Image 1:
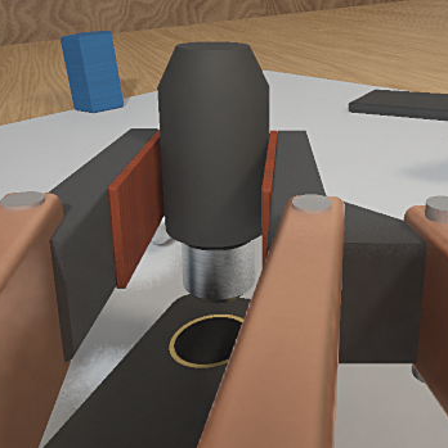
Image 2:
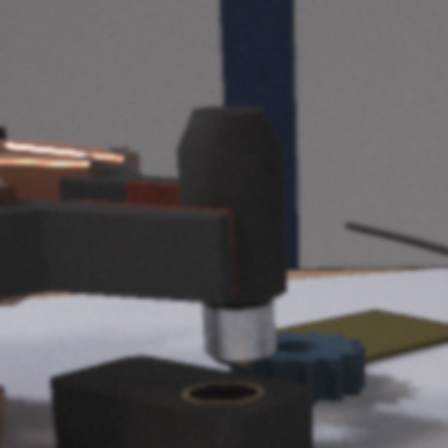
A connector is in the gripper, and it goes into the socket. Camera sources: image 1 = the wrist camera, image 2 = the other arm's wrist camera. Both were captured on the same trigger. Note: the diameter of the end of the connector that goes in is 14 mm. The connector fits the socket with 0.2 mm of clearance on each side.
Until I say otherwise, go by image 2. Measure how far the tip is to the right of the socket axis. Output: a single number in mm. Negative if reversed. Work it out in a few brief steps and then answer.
Tip at (240, 358), socket at (223, 392)
Gap along the axis ≈ 7.8 mm
Pushed straight in, it lands at (242, 397)
Its miss has a component of 18.6 px to the right
Scale that way ≈ 5.05 px/mm
Offset = 18.6 / 5.05 = 3.7 mm
So: +3.7

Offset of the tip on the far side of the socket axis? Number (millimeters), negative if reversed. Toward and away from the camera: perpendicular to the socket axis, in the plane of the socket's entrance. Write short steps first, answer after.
Image 2: tip at (240, 358), socket at (223, 392)
Image 1: tip at (219, 289), socket at (211, 339)
Let g be the gap along the axis, d the offset away from image 2's camera, and s the offset to the right in image 2
s ≈ 3.7 mm
In image 2 it looks 6.6 mm out along the axis: 0.96 g + 0.27 d = 6.6
In image 1 it looks 2.9 mm across the axis (right is positive): -0.98 d - 0.19 s = 2.9
Solving: g = 7.9 mm, d = -3.7 mm
So: -3.7

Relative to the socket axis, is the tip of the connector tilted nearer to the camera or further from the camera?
further
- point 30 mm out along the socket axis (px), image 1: (191, 195)
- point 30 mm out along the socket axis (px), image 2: (216, 243)
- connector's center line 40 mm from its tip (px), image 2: (230, 151)
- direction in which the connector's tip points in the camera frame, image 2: [-0.02, 0.92, 0.40]
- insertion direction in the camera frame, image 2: [-0.01, 0.95, 0.31]
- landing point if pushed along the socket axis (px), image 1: (224, 323)

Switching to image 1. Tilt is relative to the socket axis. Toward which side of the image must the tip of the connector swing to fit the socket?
Right

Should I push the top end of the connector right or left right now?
Left
